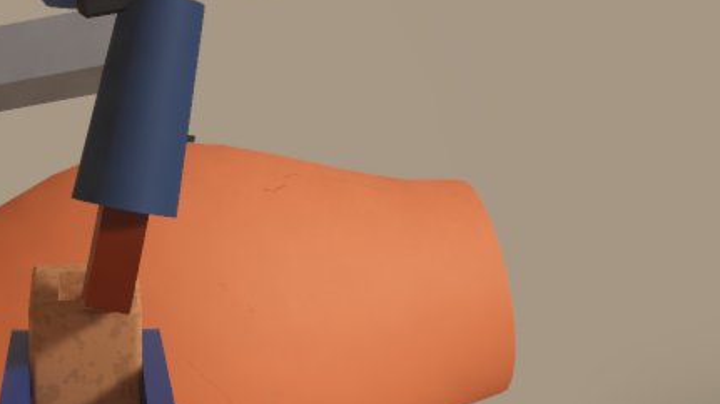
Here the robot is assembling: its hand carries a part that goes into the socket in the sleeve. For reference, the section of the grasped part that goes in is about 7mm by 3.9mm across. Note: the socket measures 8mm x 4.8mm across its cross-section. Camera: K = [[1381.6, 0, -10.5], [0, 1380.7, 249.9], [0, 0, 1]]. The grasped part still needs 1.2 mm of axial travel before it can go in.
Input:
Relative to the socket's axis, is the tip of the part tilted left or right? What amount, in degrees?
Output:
left, 11°
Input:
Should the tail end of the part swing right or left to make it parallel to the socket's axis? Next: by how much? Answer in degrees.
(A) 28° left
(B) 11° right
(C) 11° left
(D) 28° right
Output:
C
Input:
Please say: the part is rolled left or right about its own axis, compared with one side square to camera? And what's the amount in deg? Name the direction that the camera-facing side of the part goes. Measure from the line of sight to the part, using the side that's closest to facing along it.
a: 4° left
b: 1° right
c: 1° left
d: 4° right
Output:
d
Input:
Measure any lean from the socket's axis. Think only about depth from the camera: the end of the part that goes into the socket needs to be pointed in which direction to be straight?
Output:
Away from the camera
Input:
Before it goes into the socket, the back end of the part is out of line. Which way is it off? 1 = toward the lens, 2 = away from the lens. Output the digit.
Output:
2
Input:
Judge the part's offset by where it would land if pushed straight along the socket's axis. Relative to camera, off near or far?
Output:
Near
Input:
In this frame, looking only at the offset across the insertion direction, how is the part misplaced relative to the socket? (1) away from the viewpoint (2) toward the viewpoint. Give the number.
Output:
2
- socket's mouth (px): (84, 285)
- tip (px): (104, 306)
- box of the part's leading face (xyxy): [81, 297, 129, 315]
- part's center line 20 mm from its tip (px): (148, 76)
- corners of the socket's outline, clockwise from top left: (59, 271), (110, 271), (112, 299), (58, 300)
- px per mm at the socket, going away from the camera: 3.6
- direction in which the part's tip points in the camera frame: [-0.18, 0.98, 0.08]
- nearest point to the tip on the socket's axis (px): (84, 272)
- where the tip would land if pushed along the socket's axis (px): (104, 319)
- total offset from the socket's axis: 9.2 mm
